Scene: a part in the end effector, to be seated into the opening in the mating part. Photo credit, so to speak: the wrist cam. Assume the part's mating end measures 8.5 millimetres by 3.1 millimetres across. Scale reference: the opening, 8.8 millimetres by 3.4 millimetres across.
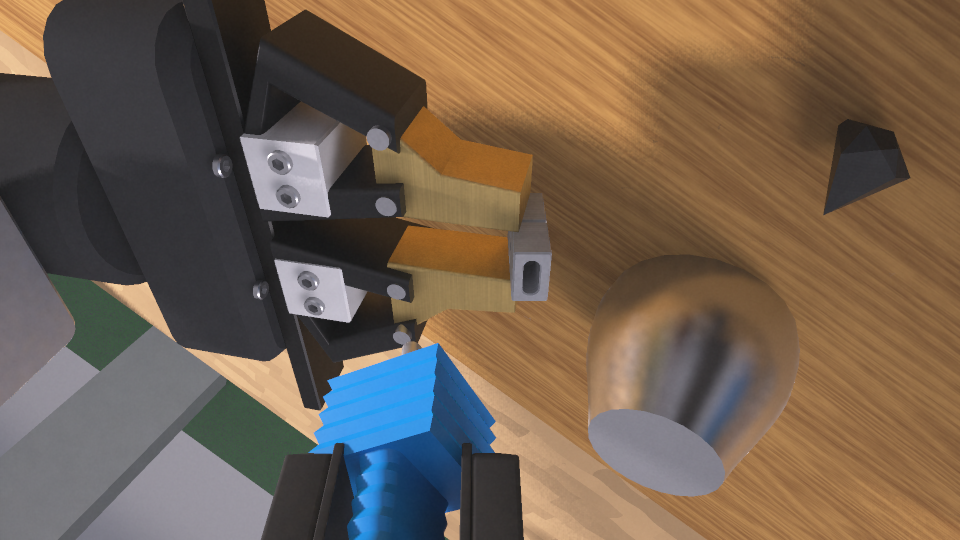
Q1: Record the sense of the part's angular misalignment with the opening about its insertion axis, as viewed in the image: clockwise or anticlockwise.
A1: anticlockwise
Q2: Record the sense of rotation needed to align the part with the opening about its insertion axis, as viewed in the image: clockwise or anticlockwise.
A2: clockwise
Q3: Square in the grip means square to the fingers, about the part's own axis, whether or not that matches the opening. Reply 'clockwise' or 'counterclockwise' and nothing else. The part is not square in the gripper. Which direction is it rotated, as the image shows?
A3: counterclockwise
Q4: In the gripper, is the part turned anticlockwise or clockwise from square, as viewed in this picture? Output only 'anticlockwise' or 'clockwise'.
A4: anticlockwise
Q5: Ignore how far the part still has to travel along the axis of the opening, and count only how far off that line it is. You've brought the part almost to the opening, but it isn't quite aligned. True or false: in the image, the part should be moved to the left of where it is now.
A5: False
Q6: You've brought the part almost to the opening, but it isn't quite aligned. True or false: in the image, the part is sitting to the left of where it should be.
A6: True
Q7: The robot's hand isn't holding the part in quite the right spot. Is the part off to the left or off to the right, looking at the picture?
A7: It's off to the left.
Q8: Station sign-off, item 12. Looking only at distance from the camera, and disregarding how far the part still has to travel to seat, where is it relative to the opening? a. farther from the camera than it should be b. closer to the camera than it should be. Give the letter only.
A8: b
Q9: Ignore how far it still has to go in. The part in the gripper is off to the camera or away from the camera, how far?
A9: To the camera, 1.5 mm.
